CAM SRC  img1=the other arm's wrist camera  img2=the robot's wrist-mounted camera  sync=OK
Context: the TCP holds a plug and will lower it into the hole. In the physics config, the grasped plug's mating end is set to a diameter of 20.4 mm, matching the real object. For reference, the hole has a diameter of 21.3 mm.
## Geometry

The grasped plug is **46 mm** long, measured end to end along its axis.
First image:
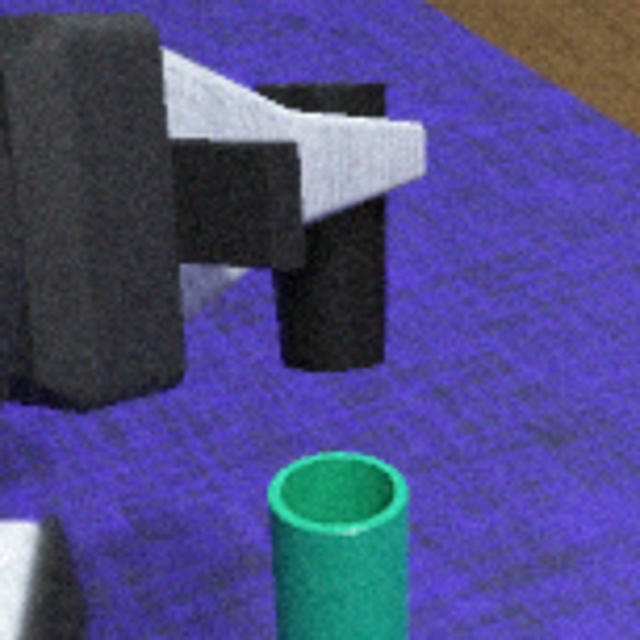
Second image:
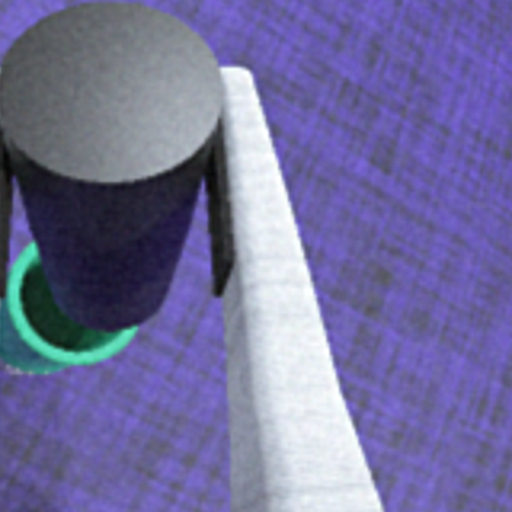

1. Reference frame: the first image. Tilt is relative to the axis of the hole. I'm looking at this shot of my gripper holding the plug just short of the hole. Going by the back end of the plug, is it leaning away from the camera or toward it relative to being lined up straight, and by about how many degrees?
Away from the camera, 19.4°
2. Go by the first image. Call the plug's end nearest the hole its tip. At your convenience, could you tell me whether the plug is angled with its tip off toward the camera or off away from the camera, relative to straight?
Toward
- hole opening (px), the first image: [337, 490]
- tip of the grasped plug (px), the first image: [333, 361]
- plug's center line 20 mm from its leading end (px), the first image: [328, 243]
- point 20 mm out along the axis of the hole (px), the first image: [335, 397]
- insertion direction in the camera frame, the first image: [-0.02, 0.78, 0.63]
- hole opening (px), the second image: [77, 295]
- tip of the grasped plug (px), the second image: [109, 275]
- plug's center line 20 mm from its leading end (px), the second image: [109, 211]
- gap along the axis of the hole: 27.1 mm
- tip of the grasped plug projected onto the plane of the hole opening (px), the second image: [77, 295]
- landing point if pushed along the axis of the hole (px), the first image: [337, 490]
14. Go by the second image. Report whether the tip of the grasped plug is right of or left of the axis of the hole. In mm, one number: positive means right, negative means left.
0.0
